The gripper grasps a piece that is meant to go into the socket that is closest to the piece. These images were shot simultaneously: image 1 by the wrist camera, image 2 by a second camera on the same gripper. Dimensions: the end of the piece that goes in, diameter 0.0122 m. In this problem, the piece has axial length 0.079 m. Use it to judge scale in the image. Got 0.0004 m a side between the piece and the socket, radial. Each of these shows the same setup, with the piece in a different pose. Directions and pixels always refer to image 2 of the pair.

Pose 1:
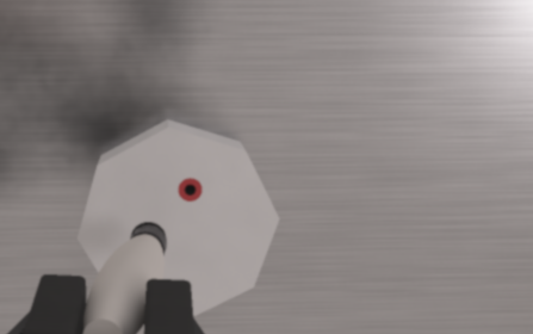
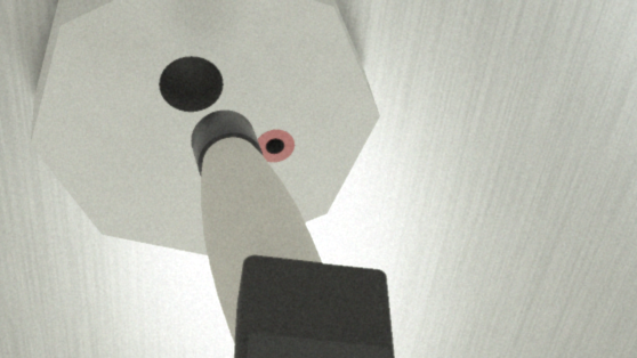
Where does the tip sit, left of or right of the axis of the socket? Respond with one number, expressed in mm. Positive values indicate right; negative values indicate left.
4.7
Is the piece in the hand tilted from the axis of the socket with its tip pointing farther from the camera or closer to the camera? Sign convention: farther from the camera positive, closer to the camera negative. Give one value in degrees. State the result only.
6
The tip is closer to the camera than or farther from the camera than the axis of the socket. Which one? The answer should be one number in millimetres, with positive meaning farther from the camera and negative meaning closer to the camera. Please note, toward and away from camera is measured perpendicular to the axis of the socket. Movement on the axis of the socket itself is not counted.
1.2
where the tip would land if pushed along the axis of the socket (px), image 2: (215, 87)

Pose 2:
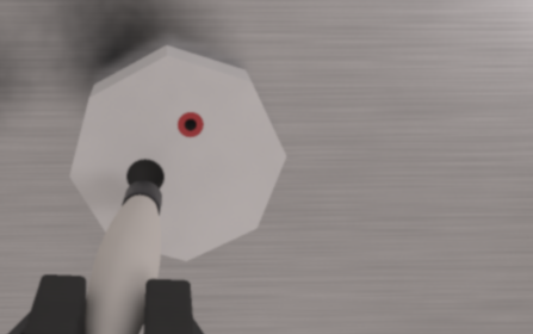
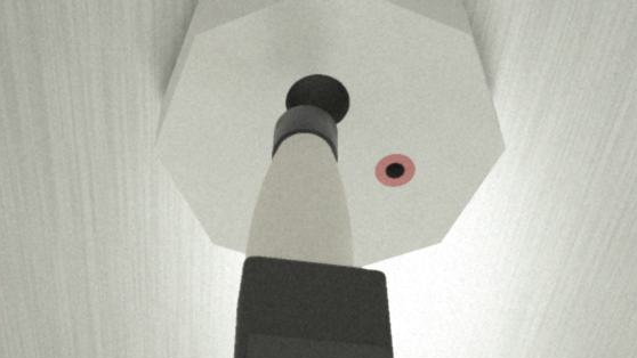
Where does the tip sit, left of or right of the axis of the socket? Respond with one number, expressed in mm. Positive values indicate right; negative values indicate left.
-2.4
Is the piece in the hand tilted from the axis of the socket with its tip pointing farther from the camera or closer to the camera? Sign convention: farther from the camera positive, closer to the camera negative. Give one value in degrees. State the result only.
5
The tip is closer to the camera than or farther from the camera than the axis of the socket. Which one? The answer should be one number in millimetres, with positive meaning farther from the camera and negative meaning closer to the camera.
-0.6
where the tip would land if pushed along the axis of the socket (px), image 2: (305, 100)

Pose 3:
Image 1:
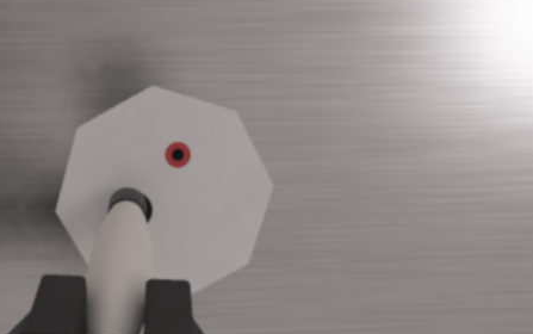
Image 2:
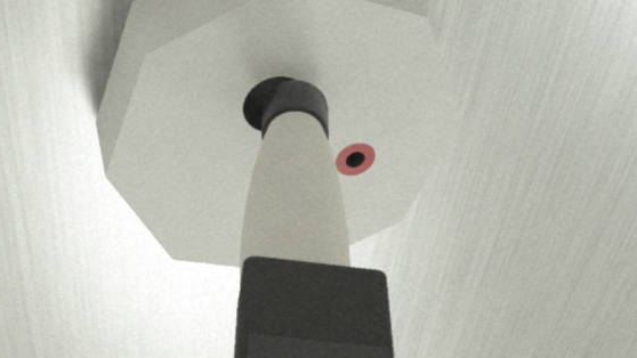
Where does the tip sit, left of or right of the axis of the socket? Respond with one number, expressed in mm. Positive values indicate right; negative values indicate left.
3.3
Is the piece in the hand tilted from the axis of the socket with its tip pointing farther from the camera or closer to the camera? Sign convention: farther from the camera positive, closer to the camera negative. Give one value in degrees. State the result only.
9
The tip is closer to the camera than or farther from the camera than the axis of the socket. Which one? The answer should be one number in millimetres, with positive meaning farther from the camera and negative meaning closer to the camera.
-0.6
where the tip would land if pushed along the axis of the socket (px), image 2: (291, 96)

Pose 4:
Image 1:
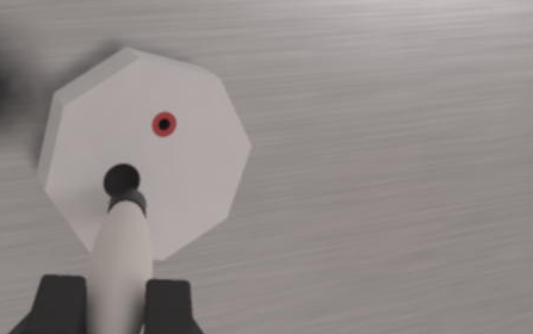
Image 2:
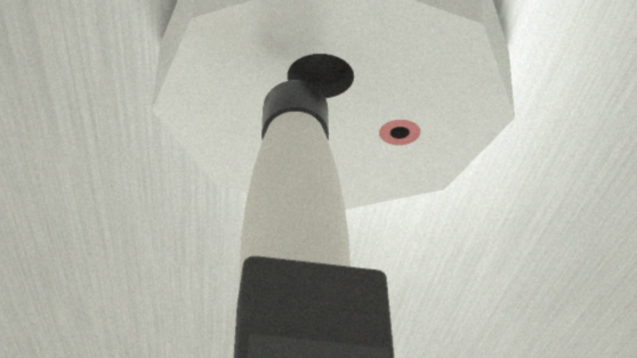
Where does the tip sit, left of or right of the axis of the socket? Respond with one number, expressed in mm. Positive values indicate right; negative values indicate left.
-4.6
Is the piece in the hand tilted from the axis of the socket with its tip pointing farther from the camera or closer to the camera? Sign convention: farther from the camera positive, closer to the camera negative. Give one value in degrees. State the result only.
18
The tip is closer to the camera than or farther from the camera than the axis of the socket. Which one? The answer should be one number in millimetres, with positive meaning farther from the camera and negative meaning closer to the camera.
-0.7
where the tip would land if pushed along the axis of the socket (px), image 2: (296, 73)
